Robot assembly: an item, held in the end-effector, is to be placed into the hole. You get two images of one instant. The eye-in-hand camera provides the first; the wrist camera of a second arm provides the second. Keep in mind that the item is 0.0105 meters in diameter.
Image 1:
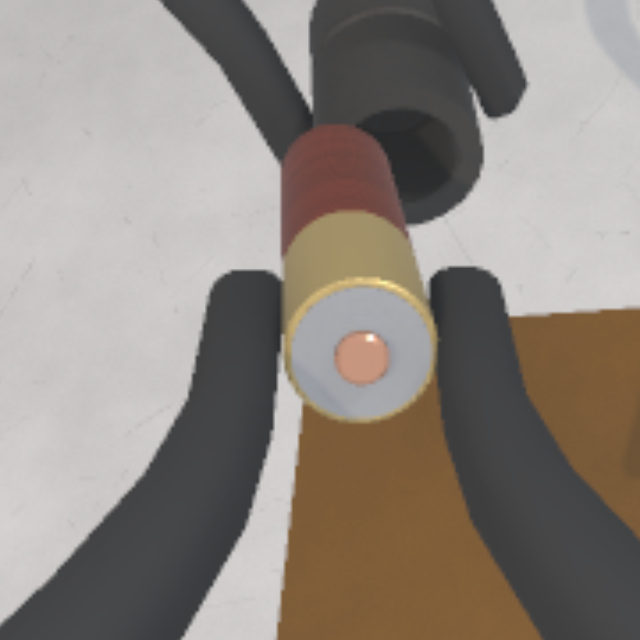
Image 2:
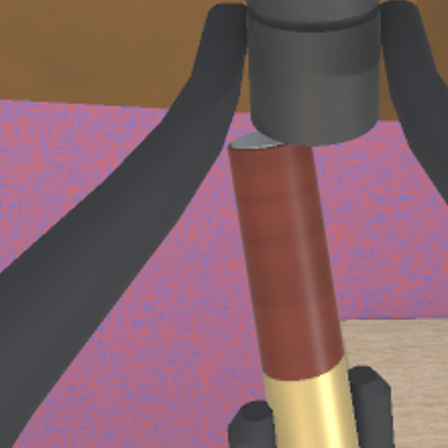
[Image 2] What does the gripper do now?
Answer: Swing the item's tail end 7° left and 18° farther from the camera, pivoting on its tip. Move the item 6 mm right and 2 mm farther from the camera. Then push it straight in.
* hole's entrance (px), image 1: x=399, y=159
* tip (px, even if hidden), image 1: x=335, y=176
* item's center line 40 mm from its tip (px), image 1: x=358, y=331
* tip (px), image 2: x=268, y=136
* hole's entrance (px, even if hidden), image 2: x=315, y=112
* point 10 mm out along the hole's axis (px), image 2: x=316, y=181
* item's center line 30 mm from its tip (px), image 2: x=305, y=371
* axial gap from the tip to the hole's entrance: 2 mm
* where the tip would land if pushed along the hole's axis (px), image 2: x=267, y=122
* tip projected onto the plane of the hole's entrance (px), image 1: x=334, y=164
